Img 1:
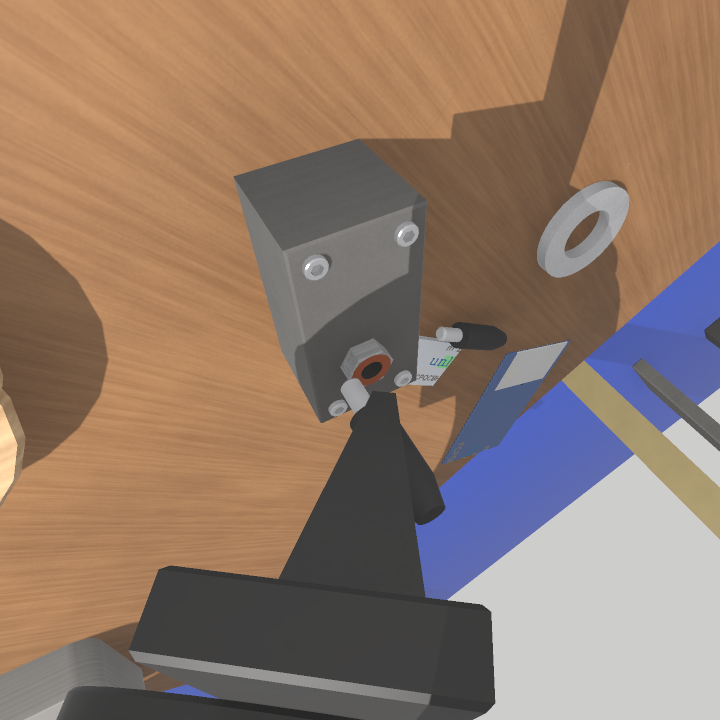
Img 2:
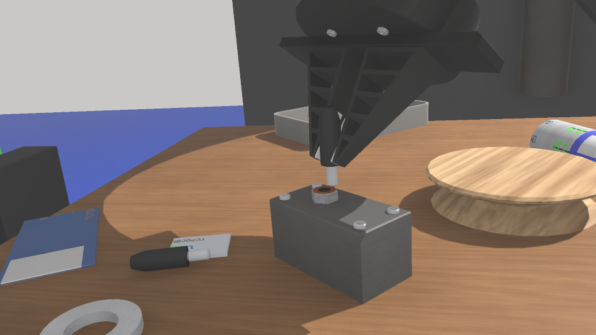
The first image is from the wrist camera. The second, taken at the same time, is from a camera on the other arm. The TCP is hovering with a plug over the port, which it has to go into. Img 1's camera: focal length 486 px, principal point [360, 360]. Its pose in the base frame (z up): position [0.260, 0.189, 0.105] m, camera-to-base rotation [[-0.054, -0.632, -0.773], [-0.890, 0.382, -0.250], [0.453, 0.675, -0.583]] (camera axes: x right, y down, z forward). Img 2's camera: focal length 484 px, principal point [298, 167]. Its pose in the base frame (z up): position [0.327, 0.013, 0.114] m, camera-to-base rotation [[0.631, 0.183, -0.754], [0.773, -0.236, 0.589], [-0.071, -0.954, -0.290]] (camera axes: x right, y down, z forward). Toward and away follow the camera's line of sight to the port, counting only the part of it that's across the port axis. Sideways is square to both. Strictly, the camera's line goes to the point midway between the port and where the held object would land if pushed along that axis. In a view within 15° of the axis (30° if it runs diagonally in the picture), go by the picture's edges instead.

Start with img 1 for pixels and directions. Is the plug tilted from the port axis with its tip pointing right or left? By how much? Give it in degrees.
0°
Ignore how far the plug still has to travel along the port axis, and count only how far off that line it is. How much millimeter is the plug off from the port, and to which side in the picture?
7 mm to the left
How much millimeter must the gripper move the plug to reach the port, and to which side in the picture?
7 mm to the right
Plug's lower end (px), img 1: [349, 384]
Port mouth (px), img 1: [371, 370]
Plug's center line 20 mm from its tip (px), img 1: [387, 445]
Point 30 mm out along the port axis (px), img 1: [436, 465]
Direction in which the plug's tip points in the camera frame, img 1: [-0.45, -0.67, 0.58]
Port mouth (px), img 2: [324, 189]
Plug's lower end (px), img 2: [332, 185]
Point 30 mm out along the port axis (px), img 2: [320, 128]
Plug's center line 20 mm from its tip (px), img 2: [330, 145]
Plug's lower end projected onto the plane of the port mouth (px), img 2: [332, 185]
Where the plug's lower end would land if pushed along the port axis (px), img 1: [348, 383]
